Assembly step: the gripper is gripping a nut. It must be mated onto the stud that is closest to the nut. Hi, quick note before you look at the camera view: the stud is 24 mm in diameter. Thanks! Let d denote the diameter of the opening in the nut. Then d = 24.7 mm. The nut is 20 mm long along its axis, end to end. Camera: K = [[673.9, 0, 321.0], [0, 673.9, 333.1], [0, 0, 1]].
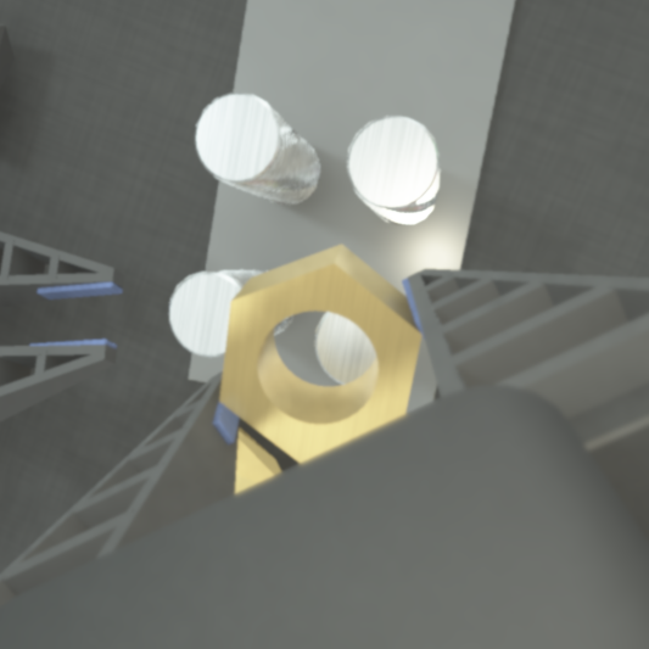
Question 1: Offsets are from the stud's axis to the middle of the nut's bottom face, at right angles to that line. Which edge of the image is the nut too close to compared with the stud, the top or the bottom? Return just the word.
top
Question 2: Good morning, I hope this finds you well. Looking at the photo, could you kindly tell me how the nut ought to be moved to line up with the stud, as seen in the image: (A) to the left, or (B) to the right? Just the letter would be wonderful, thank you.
B
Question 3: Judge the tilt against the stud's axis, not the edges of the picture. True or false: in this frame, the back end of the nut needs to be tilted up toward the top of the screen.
True
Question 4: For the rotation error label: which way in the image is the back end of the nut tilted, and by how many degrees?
Right, 3°
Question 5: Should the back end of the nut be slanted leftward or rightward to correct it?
It should be slanted leftward.
